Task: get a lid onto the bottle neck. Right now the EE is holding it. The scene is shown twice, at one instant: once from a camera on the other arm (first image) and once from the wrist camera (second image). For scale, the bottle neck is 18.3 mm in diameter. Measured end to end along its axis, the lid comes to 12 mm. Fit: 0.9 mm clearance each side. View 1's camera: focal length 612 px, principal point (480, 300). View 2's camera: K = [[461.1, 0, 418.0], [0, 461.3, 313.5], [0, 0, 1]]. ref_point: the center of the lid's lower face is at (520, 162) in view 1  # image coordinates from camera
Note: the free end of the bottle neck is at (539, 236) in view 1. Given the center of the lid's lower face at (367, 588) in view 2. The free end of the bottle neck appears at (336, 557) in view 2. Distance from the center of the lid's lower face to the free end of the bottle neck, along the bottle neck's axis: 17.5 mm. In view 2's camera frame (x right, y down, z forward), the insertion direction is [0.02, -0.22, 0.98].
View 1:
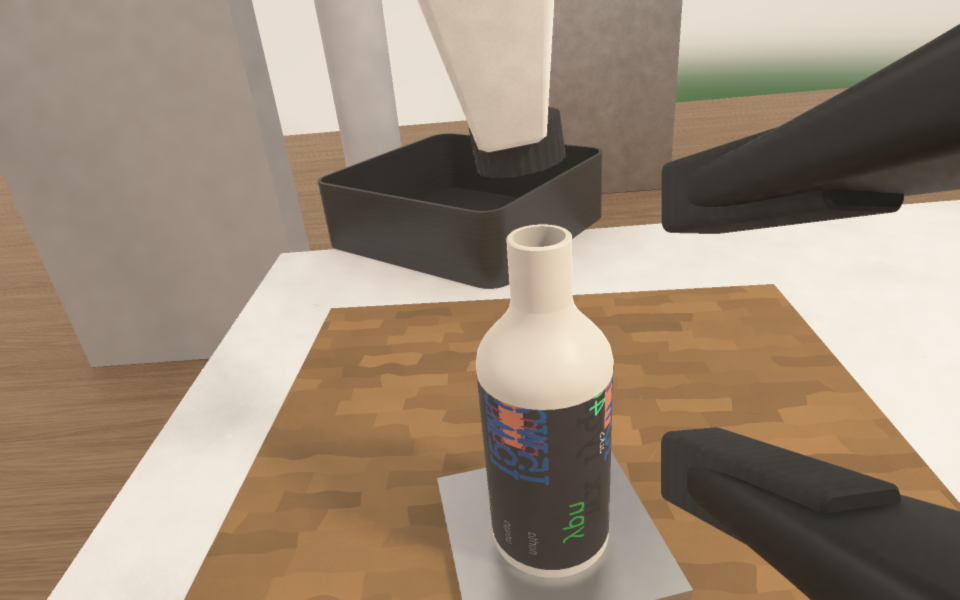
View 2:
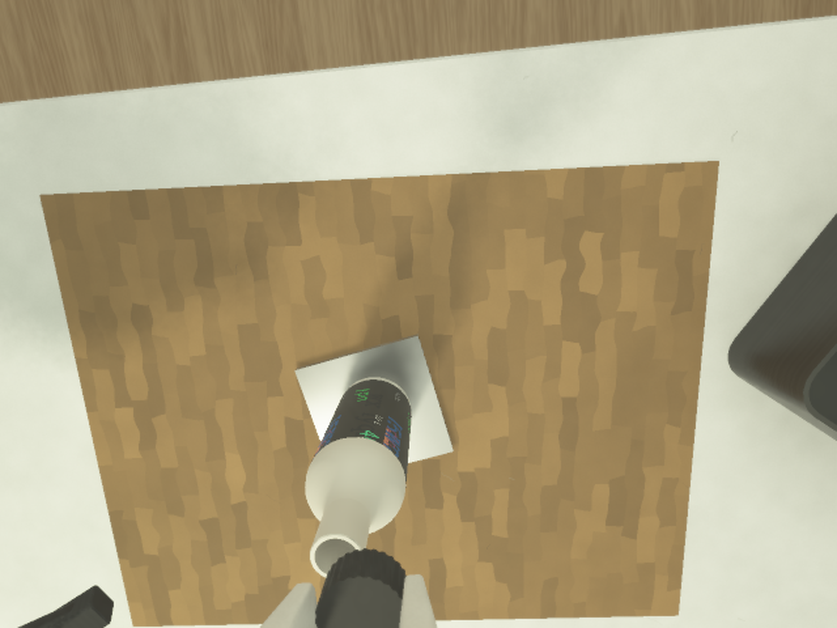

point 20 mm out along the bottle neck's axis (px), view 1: (536, 166)
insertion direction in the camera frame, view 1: [0.08, 0.88, 0.48]
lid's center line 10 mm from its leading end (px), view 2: (362, 614)
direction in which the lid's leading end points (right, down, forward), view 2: [0.02, -0.10, 0.99]
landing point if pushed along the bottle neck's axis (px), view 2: (374, 546)
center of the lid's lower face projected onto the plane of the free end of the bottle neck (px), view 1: (523, 220)
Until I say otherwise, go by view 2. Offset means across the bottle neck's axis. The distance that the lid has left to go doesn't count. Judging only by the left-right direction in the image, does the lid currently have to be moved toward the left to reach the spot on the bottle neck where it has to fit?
Yes
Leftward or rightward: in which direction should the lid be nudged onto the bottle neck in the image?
Leftward
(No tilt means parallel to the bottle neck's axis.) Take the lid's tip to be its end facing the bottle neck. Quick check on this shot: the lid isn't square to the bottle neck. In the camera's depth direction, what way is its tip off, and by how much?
Away from the camera, 6°
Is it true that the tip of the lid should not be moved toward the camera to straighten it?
No
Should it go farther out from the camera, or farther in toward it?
Farther out from the camera, 7.1 mm.
